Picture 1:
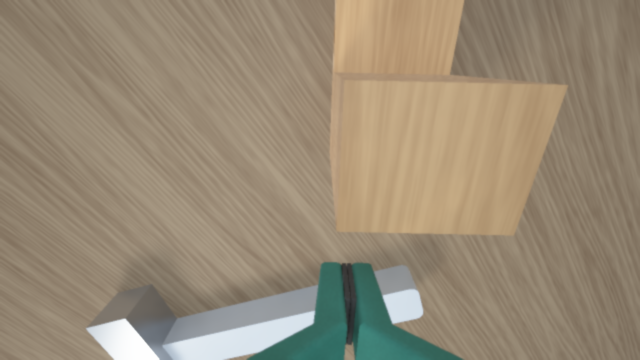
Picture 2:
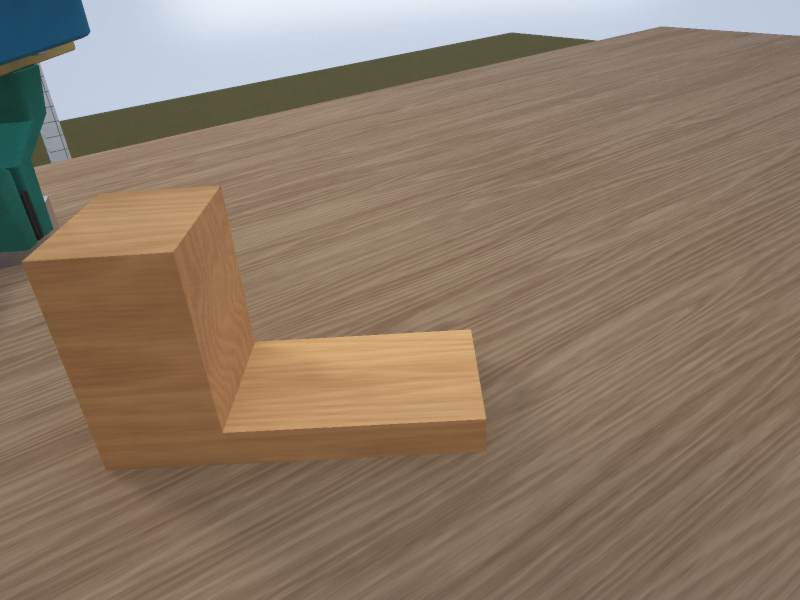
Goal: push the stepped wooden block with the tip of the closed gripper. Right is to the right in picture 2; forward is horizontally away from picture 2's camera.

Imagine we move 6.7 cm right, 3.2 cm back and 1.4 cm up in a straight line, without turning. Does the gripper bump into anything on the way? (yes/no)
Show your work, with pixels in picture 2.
Path of the gripper's tip: [12, 240] to [175, 227]
Height above the table: 6.0 cm to 7.4 cm
After 2.4 cm, a finger hits the stepped wooden block at [87, 234].
Answer: yes
